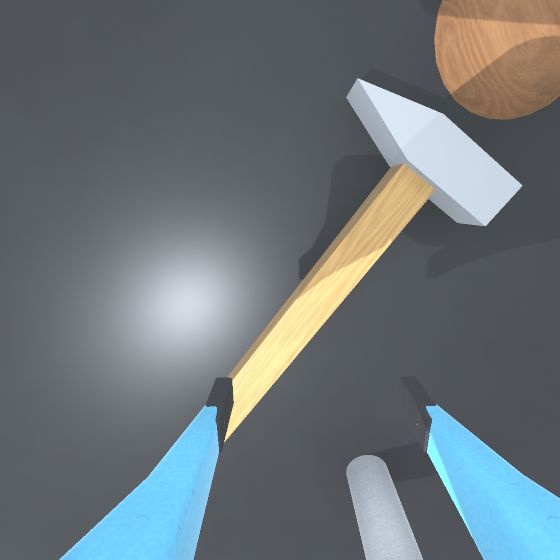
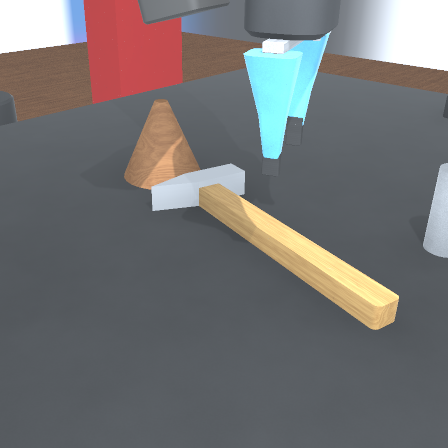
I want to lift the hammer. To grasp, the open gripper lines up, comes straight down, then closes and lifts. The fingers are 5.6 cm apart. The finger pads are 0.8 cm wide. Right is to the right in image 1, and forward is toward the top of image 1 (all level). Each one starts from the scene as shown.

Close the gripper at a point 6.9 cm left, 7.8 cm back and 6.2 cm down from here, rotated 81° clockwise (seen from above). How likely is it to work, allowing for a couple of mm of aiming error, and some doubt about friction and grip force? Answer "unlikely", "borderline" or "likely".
unlikely

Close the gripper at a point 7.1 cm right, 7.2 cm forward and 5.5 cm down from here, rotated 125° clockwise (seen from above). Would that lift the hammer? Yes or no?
Yes

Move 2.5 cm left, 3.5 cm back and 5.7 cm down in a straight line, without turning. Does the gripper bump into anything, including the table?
No.

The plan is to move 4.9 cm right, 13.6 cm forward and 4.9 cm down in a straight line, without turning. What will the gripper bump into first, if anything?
The cone

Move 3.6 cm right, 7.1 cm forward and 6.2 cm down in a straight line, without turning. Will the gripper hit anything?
Yes
